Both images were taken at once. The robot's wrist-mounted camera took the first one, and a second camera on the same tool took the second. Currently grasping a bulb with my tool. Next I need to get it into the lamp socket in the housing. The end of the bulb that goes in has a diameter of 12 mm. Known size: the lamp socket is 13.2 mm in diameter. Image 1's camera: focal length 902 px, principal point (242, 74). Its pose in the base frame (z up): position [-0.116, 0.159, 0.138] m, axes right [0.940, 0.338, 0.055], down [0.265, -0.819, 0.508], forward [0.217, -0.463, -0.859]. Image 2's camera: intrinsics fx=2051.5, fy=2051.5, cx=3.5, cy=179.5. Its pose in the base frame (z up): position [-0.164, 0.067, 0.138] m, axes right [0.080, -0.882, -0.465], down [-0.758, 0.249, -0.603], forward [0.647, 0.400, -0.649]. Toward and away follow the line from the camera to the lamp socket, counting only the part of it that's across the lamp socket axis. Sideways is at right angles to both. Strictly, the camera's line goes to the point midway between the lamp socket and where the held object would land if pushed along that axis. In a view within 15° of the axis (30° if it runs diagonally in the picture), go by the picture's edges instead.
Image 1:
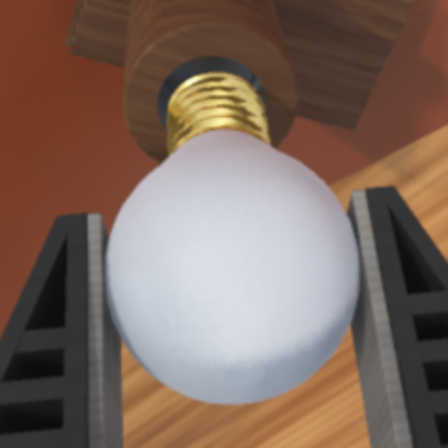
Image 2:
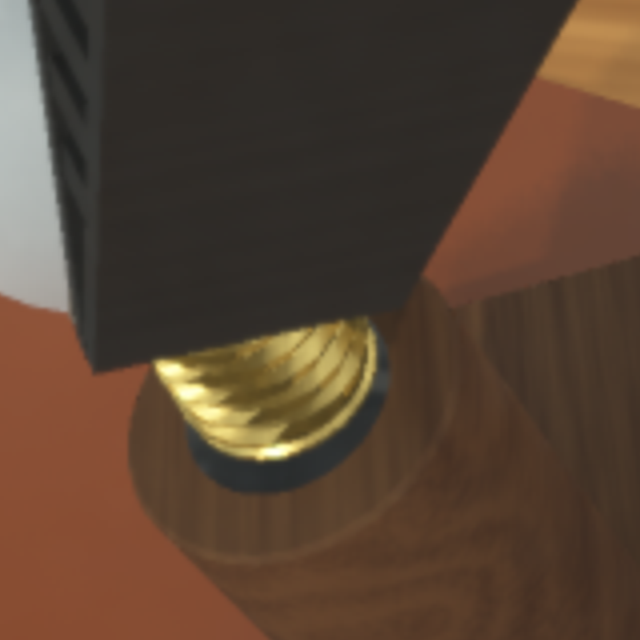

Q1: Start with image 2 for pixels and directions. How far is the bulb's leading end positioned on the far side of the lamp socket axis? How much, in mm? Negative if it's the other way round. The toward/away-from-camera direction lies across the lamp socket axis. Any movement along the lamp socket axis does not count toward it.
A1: 0
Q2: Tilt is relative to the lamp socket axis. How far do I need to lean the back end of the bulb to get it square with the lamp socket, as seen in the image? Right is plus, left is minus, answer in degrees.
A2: -7°
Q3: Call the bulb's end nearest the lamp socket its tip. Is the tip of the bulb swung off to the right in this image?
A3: No.
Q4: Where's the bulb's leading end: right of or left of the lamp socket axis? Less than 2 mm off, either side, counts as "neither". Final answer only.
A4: neither
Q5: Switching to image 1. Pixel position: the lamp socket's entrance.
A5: (211, 104)
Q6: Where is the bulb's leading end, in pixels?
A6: (215, 110)
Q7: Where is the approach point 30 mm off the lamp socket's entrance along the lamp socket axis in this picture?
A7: (227, 259)
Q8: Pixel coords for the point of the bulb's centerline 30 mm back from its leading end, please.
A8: (235, 295)
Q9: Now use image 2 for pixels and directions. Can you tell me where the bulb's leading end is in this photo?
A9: (283, 380)
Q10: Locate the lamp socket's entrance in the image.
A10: (285, 395)
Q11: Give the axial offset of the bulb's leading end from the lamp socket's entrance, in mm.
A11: 1 mm
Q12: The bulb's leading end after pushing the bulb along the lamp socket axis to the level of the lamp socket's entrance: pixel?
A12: (288, 386)
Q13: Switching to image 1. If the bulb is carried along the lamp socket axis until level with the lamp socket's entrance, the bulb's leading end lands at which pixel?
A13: (214, 107)
